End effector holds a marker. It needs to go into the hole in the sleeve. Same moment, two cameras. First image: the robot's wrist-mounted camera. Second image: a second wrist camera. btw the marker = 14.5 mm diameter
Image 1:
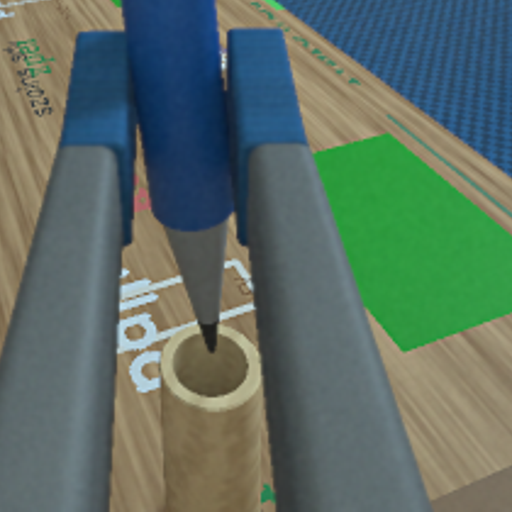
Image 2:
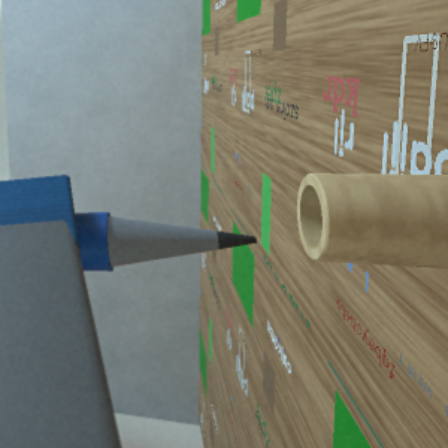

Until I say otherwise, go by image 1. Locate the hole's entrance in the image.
(210, 363)
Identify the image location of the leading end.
(211, 349)
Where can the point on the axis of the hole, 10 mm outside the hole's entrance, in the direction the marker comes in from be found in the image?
(209, 323)
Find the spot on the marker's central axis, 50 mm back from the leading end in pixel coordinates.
(181, 110)
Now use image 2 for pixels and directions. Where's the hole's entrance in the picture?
(310, 216)
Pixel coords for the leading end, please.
(256, 239)
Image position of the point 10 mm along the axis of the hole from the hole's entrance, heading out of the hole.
(262, 215)
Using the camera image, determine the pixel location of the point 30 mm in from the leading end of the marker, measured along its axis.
(120, 241)
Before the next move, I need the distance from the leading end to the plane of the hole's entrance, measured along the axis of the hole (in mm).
13.2 mm
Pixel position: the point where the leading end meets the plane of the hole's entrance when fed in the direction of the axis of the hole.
(323, 242)
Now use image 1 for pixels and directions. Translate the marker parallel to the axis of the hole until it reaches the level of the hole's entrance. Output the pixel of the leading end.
(212, 404)
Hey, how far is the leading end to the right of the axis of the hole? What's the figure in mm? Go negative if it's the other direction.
0.4
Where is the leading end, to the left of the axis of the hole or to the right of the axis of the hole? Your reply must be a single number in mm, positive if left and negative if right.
-0.4
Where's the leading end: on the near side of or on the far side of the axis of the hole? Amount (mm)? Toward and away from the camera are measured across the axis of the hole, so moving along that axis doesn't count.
Near side, 8.9 mm
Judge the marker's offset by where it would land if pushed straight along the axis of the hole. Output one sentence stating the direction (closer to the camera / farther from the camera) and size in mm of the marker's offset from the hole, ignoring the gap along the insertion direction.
The marker is 8.9 mm closer to the camera.
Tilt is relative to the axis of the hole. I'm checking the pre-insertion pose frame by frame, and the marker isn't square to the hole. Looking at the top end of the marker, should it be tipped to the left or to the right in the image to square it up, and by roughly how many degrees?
To the right, about 5°
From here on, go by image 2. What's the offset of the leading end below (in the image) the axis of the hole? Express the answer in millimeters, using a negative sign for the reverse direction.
5.8
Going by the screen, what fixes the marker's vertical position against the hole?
Bring it higher
